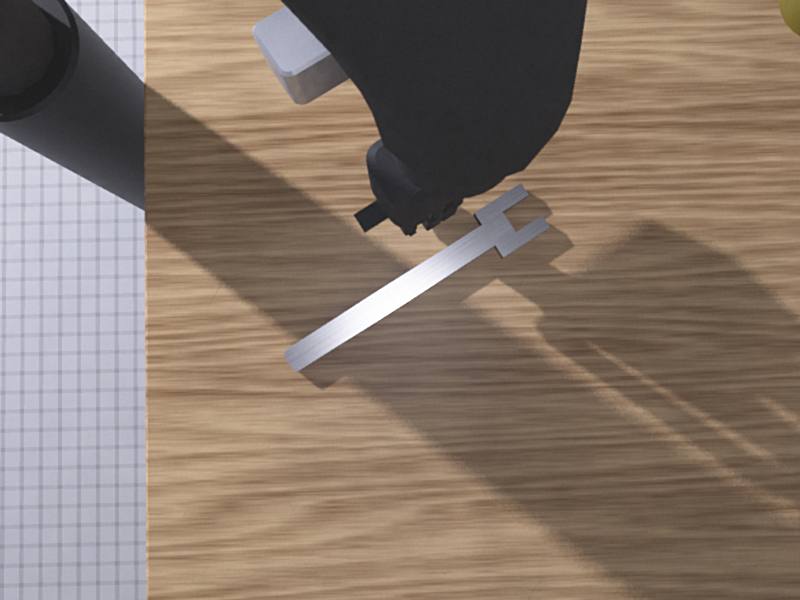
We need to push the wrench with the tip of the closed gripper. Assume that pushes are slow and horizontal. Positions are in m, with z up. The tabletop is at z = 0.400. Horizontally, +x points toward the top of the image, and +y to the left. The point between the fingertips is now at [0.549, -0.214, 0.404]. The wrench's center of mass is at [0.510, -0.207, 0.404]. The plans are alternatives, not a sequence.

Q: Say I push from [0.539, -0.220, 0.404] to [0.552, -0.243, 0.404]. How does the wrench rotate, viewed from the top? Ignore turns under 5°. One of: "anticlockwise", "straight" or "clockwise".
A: straight

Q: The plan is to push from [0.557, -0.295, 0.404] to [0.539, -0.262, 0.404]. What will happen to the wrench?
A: It slides along with almost no turn.

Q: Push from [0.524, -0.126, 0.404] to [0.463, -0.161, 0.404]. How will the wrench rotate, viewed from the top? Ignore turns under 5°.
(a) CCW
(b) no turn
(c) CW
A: a

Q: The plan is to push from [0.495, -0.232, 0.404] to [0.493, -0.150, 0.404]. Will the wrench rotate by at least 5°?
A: Yes.

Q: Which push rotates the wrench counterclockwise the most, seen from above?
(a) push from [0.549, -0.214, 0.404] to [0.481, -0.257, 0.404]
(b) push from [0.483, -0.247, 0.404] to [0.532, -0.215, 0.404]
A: (b)

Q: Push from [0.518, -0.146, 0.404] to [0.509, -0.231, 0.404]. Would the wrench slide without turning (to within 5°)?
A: Yes.

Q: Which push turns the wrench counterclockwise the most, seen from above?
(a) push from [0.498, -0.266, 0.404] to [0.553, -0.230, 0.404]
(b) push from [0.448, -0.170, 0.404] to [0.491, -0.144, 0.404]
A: (a)
